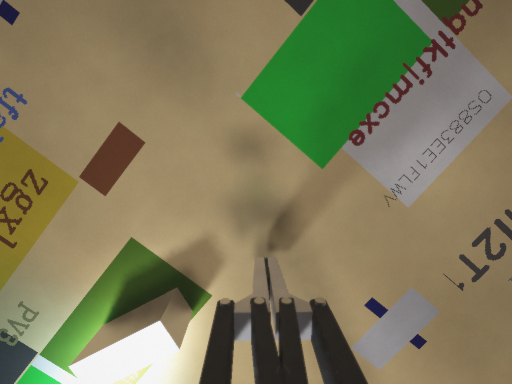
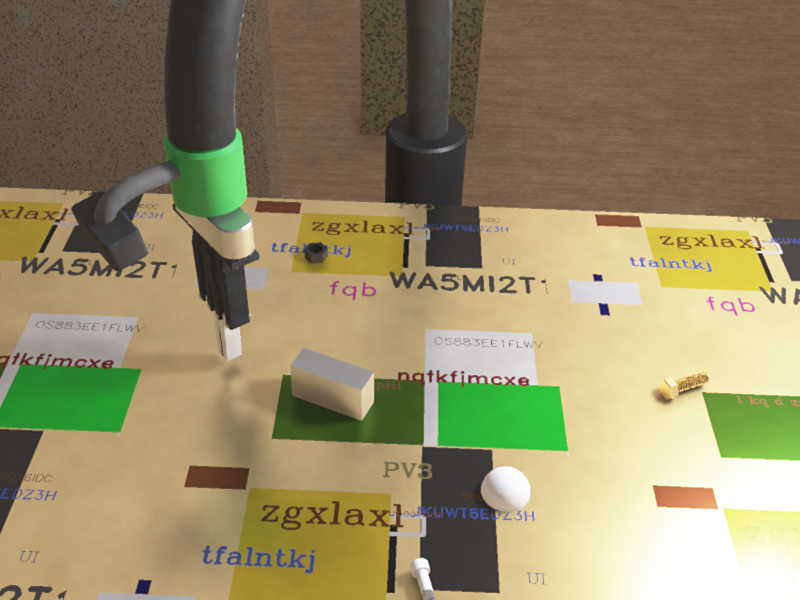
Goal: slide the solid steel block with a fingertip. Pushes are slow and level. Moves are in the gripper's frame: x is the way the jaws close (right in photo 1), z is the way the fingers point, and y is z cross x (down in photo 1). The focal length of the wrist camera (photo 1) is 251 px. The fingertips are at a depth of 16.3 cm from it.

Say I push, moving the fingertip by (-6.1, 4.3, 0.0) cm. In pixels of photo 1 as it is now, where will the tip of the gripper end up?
(173, 326)

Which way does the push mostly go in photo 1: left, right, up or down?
left

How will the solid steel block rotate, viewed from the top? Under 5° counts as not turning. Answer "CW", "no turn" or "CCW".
CW

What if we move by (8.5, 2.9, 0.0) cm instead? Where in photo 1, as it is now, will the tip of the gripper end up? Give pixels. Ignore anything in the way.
(390, 307)
